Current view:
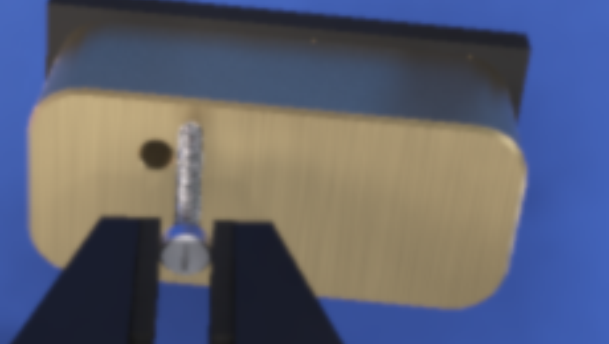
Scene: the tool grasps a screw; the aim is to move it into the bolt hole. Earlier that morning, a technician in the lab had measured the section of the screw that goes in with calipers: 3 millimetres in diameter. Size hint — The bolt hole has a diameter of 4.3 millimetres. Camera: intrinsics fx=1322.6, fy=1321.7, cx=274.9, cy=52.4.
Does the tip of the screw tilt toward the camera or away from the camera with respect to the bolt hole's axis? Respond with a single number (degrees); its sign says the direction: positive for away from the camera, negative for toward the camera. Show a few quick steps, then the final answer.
Tip at [191, 131]
20 mm back along its center line: [186, 242]
If it were straight, that would be at [172, 222]
The difference has a component of 17.3 px away from the camera
At about 7.63 px/mm, that's 17.3 / 7.63 = 2.3 mm
Its rear end leans asin(2.3 / 20) = 7° that way, so its tip points toward the camera
So: -7

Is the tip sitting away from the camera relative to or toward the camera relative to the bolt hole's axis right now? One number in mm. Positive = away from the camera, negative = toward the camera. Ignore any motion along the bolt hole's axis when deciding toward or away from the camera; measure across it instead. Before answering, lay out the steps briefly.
Tip at [191, 131], bolt hole at [156, 155]
Gap along the axis ≈ 1.5 mm
Pushed straight in, it lands at [192, 125]
Its miss has a component of 37.0 px toward the camera
Scale that way ≈ 6.95 px/mm
Offset = 37.0 / 6.95 = 5.3 mm
So: -5.3

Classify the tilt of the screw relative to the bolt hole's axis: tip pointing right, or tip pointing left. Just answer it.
Left
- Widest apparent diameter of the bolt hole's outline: 35 px
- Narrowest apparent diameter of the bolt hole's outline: 29 px
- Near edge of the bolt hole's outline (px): [159, 140]
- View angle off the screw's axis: 37 degrees
